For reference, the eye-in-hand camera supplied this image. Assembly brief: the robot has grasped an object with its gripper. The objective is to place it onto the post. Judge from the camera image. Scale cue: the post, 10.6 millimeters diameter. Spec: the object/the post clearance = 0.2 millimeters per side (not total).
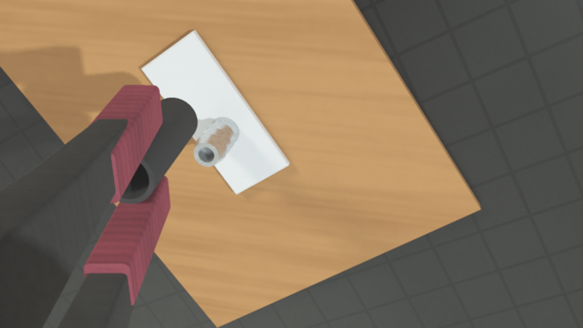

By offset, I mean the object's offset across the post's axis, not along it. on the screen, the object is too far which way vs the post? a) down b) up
b

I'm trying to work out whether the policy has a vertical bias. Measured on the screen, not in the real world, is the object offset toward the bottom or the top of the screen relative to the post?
Top

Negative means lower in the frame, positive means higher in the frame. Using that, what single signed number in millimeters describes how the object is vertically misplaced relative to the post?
+16.2 mm

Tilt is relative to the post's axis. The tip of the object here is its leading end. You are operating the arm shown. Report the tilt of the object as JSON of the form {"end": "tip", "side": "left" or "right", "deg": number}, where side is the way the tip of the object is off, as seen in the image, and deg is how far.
{"end": "tip", "side": "left", "deg": 4}

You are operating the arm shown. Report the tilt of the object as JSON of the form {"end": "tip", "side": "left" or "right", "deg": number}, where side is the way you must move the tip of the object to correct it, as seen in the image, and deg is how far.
{"end": "tip", "side": "right", "deg": 4}

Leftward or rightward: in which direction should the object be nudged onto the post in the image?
Rightward

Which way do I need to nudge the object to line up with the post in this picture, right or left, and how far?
Right, 4.2 mm

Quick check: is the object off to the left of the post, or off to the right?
It's off to the left.
